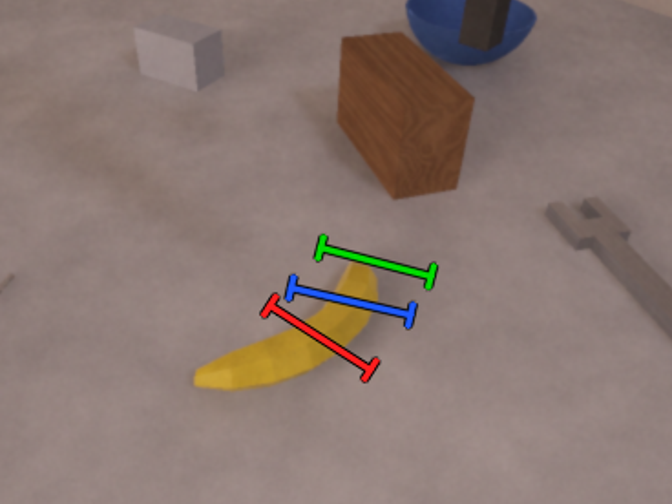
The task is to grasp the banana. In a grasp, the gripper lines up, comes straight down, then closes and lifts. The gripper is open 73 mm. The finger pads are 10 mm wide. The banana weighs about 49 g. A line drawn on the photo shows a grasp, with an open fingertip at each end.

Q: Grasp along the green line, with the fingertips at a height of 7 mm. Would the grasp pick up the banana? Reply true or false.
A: false
